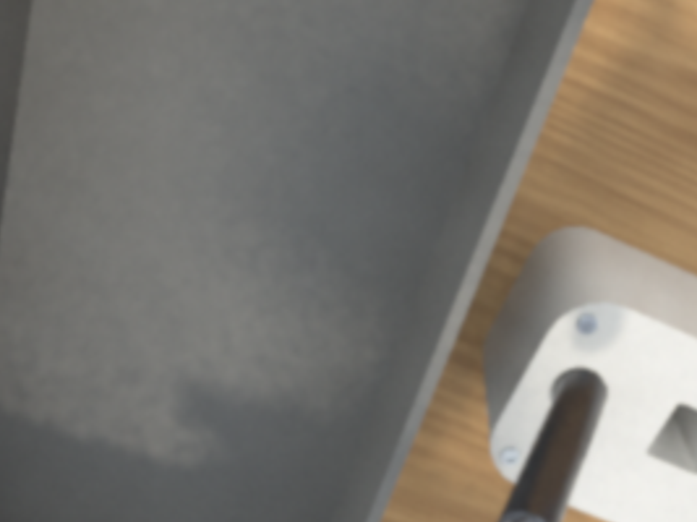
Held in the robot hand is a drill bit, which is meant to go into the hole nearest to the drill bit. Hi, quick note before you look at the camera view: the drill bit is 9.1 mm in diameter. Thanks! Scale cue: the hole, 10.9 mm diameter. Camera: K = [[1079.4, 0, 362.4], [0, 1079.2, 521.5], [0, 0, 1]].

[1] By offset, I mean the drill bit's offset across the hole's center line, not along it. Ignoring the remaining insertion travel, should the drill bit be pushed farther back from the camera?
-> Yes.

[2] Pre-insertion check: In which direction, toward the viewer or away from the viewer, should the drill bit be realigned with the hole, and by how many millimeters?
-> Away from the viewer, 4.6 mm

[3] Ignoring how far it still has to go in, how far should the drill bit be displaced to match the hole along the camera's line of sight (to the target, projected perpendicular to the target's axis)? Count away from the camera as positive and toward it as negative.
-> +4.6 mm

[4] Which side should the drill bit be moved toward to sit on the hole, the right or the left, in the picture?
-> left

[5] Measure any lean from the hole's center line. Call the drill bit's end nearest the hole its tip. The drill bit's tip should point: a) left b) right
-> a
